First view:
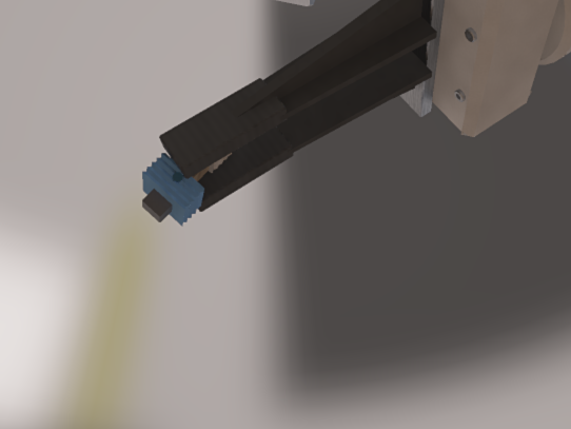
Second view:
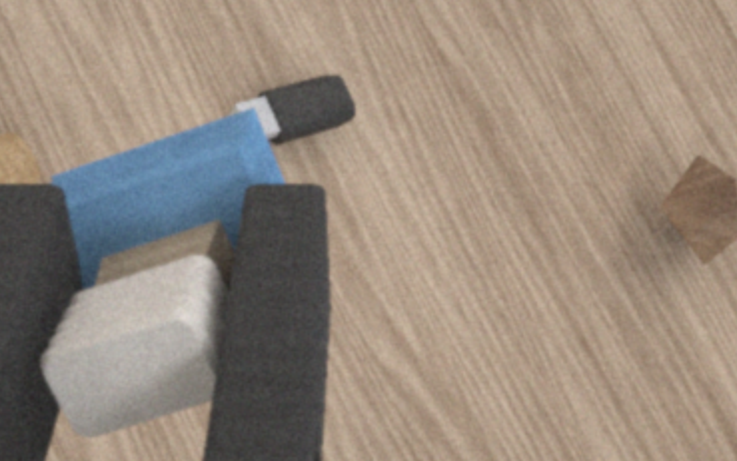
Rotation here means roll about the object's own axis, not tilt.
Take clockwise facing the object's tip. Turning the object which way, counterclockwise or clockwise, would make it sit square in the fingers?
counterclockwise
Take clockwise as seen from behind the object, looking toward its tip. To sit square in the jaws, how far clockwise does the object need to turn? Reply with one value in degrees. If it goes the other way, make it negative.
19
